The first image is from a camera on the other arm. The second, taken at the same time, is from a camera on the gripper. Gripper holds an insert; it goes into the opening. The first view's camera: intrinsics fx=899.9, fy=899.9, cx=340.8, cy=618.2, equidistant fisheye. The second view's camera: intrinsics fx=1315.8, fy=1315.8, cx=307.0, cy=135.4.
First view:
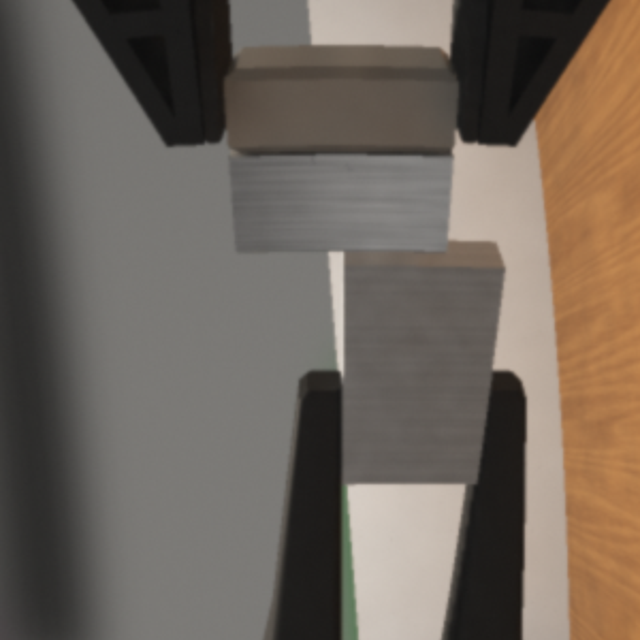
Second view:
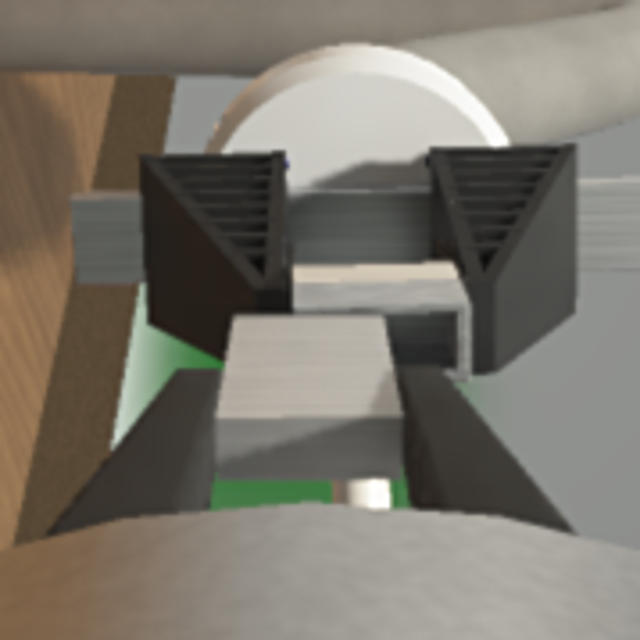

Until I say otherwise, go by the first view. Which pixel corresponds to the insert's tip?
(422, 252)
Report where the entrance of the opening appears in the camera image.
(341, 231)
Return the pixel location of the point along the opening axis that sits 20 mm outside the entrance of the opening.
(341, 356)
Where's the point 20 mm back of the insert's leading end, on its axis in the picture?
(414, 371)
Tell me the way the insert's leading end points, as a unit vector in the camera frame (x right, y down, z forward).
[0.00, -0.63, -0.78]
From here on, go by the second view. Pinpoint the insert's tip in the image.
(308, 342)
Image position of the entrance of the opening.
(381, 345)
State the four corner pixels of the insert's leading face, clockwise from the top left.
(234, 316), (382, 315), (382, 367), (235, 368)
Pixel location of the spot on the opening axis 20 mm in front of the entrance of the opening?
(390, 393)
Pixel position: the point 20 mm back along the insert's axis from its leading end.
(309, 390)
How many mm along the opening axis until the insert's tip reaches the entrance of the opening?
4.2 mm
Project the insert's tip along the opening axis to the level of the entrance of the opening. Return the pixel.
(308, 333)
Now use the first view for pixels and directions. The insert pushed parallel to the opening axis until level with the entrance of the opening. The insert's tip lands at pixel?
(423, 224)
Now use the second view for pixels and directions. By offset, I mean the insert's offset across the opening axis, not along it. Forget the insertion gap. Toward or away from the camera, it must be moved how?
Away from the camera
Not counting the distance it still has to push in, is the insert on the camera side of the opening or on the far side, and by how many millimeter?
On the camera side, 2.9 mm.
